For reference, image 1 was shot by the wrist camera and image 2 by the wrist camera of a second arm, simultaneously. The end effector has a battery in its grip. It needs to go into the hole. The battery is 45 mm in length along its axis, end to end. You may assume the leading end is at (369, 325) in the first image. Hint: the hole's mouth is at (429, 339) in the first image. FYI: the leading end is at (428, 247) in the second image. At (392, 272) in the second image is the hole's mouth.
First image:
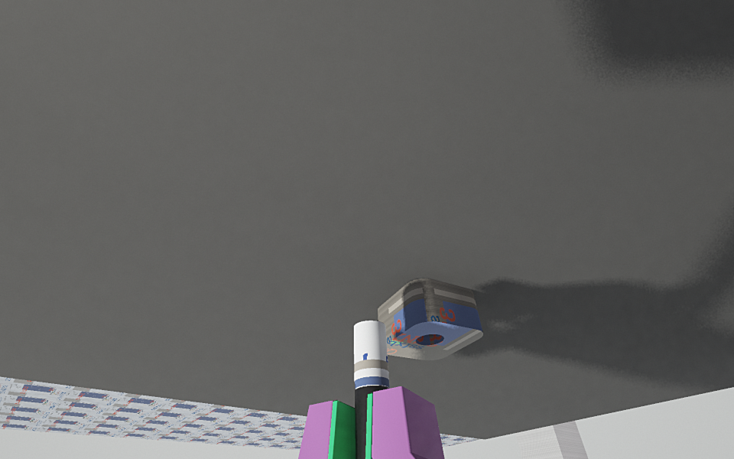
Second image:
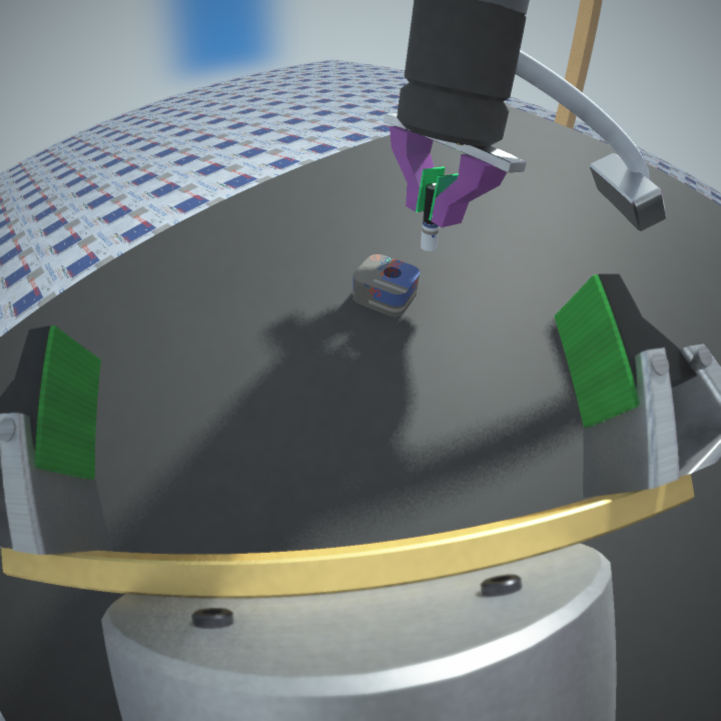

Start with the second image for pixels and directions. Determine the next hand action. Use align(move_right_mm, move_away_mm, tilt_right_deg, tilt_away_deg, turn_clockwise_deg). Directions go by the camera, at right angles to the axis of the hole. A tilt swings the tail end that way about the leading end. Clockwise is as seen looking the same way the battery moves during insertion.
align(-20.2, -27.5, 2, -1, 0)
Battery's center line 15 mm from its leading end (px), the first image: (371, 372)
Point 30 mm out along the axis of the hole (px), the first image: (443, 424)
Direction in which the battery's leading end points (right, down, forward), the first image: [-0.03, -0.81, 0.59]
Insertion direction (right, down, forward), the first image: [-0.05, -0.79, 0.61]
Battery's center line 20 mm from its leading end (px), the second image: (431, 220)
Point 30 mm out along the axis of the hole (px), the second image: (396, 230)
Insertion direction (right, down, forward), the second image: [-0.03, 0.64, 0.77]
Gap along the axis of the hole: 4 mm
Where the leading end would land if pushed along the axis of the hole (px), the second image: (427, 252)
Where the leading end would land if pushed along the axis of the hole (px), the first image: (369, 315)
